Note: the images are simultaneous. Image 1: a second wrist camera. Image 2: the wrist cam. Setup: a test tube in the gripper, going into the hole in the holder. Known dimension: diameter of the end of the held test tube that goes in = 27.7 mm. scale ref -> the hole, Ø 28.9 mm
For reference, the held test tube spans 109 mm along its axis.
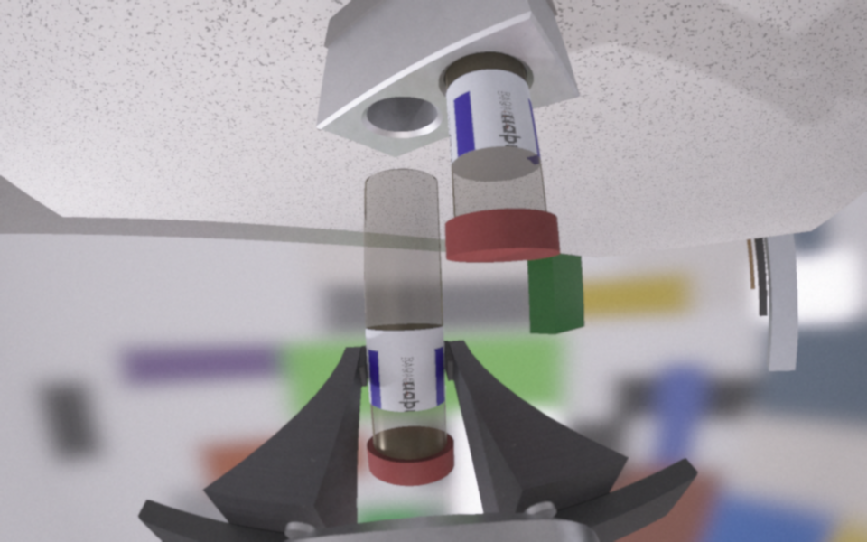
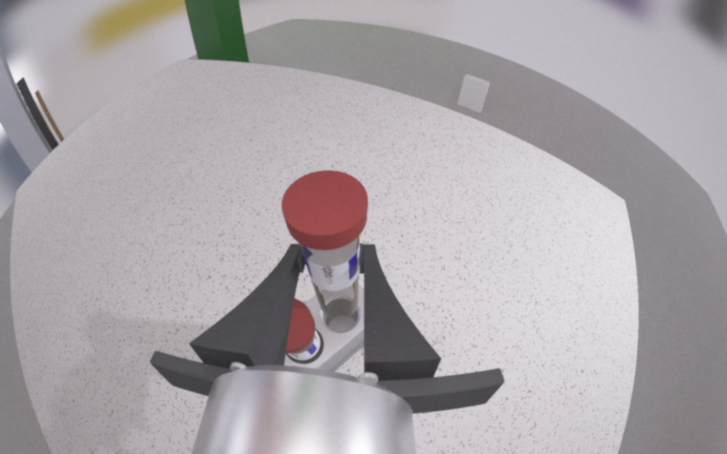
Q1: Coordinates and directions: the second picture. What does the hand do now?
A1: It's lined up and straight, so slide it straight in.
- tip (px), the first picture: (401,181)
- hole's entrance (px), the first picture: (401,119)
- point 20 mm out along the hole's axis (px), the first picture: (401,163)
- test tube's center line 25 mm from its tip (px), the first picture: (402,246)
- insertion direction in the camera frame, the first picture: [-0.03, -1.00, 0.08]
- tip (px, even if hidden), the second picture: (338,302)
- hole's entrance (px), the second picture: (340,313)
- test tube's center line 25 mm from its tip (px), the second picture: (336,288)
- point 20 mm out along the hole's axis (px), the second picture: (339,305)
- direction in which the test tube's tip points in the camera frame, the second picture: [-0.03, 0.59, 0.80]
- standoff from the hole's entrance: 27.6 mm
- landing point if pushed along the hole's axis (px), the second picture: (340,313)
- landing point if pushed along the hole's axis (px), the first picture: (401,119)

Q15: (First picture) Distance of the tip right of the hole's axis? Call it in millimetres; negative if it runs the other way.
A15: -0.4

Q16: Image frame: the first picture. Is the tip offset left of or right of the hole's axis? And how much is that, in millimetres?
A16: 0.4 mm left
